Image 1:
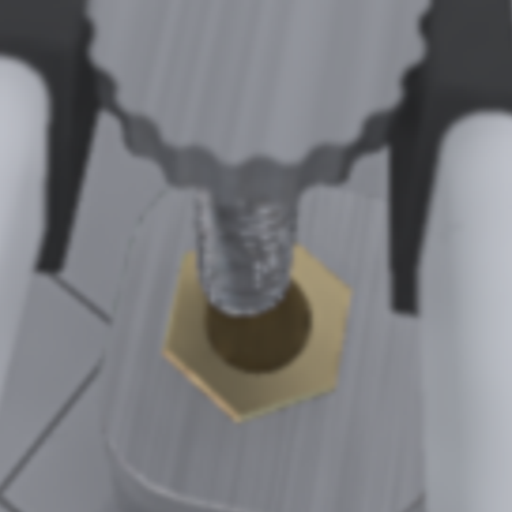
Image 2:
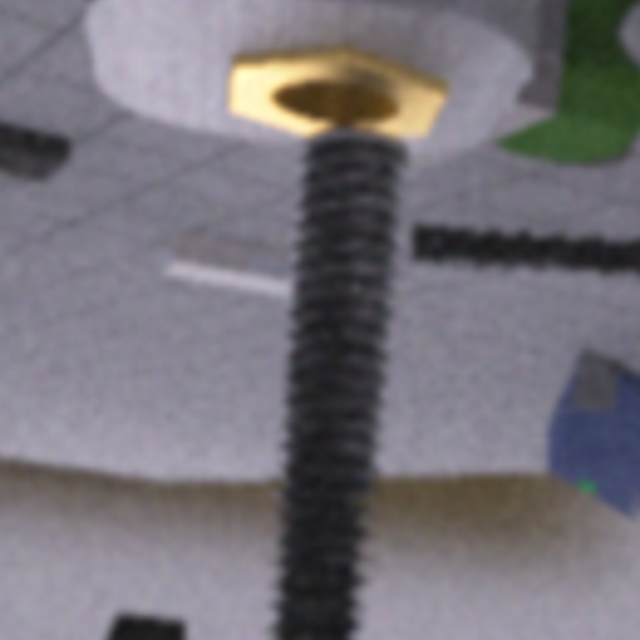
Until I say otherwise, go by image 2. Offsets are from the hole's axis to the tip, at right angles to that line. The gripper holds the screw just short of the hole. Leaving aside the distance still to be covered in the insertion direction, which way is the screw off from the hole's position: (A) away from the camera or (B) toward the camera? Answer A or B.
A
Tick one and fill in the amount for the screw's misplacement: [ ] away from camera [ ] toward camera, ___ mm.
Away from camera, 4.5 mm
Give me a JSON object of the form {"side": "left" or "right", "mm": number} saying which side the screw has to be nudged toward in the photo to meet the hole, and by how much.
{"side": "left", "mm": 2.1}
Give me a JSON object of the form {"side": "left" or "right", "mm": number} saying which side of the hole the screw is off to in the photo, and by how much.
{"side": "right", "mm": 2.1}
